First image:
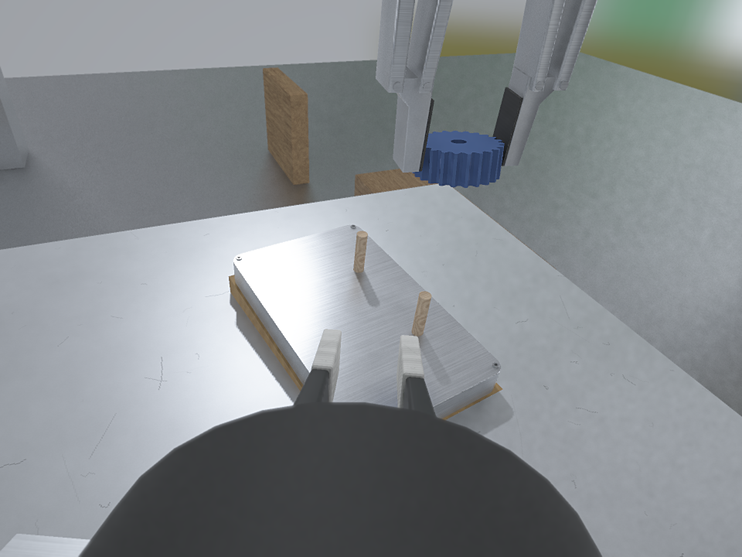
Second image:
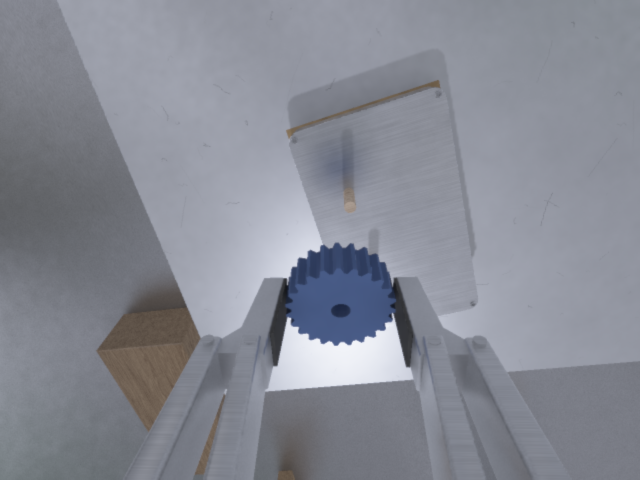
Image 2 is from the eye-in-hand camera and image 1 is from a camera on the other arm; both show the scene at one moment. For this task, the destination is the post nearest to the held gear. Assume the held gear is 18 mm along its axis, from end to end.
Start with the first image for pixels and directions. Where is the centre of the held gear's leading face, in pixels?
[455, 173]
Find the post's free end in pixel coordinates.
[425, 295]
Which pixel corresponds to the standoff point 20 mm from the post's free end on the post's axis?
[430, 271]
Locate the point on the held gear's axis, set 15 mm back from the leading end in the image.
[458, 146]
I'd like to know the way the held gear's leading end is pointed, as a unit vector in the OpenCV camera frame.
[-0.01, 0.87, 0.49]
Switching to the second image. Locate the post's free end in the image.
[350, 207]
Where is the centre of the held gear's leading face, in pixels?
[339, 283]
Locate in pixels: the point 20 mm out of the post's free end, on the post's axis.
[351, 217]
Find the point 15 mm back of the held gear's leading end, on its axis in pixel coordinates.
[340, 305]
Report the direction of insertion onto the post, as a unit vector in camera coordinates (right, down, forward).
[0.04, -0.42, 0.91]
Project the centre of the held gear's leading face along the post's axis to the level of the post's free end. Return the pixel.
[338, 220]
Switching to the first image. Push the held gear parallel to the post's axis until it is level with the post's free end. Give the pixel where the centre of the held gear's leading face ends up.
[431, 284]
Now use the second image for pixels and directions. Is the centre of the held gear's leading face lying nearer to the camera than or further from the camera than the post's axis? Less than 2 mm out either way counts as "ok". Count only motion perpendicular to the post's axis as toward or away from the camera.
Further
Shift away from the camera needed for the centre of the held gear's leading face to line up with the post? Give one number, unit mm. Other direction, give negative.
-9.2
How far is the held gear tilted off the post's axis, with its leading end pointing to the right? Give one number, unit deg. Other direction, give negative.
-1
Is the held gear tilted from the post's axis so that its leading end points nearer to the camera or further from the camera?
Nearer
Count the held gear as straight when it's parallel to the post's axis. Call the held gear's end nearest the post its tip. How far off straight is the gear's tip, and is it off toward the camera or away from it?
11°, toward the camera
